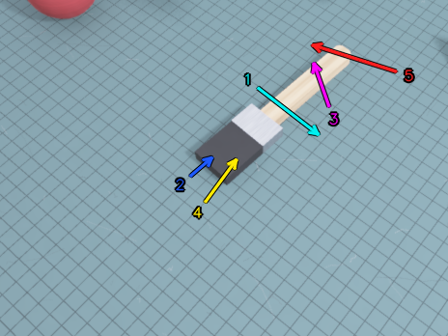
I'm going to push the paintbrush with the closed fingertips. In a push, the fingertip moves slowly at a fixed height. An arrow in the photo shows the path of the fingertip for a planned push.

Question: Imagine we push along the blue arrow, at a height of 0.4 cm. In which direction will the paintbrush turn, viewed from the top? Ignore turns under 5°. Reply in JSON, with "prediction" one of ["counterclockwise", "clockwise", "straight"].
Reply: {"prediction": "straight"}
